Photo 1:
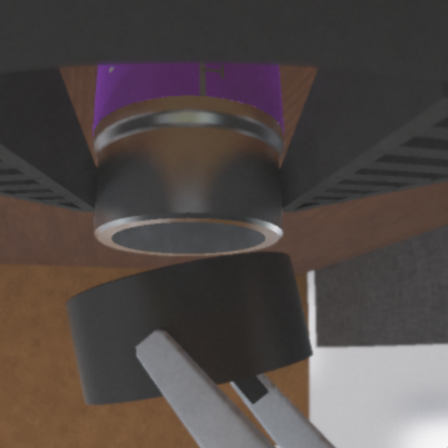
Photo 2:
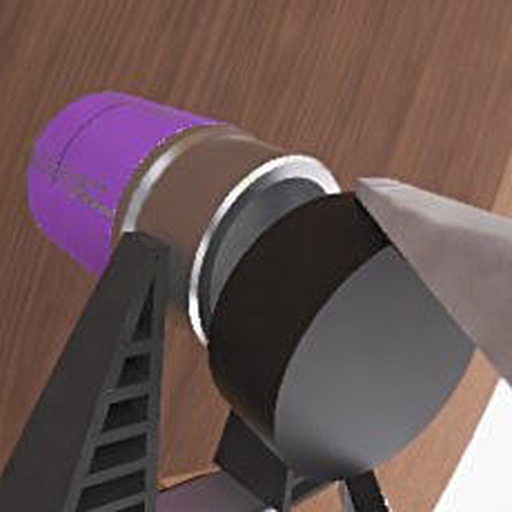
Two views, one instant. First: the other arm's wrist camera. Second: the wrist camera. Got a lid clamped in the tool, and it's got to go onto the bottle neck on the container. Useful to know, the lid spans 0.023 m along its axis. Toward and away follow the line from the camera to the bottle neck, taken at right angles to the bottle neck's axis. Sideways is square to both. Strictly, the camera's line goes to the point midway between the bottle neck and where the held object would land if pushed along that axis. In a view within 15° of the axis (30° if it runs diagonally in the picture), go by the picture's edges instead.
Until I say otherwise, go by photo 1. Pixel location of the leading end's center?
[178, 283]
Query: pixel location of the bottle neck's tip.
[188, 240]
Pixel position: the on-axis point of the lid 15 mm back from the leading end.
[192, 346]
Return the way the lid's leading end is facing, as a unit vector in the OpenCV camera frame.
[-0.21, -0.97, 0.15]
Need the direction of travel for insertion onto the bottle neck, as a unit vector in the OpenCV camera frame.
[0.00, -0.99, 0.13]
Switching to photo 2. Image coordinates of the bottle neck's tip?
[279, 264]
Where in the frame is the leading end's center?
[320, 313]
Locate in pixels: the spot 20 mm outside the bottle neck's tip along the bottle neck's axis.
[354, 300]
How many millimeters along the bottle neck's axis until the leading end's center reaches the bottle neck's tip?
11.6 mm
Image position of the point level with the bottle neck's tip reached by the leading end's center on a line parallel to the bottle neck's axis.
[279, 292]
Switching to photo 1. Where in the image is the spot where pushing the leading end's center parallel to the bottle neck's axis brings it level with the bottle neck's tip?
[178, 234]
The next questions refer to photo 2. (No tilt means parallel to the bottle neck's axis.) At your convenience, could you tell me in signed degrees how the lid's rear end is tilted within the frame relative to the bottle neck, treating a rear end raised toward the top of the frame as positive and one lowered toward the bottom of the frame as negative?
-6°
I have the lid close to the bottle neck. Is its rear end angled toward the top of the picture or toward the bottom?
Bottom
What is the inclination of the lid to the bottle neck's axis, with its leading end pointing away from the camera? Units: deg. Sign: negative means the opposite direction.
+11
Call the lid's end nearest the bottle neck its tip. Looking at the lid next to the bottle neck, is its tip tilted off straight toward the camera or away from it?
Its tip is tilted off away from the camera.
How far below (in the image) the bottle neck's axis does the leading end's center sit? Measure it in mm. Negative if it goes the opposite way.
+5.3
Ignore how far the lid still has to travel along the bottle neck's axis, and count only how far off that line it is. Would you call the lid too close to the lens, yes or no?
No
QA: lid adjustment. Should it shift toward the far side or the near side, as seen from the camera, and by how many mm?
Near side, 4.9 mm
